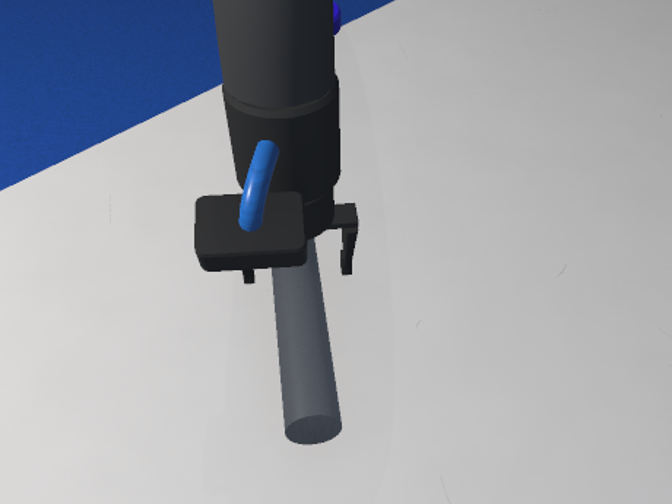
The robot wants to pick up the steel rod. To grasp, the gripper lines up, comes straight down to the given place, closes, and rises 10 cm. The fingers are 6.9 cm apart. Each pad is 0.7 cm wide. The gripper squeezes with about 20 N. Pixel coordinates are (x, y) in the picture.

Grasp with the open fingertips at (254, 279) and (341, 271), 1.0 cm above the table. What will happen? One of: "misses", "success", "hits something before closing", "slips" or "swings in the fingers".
swings in the fingers
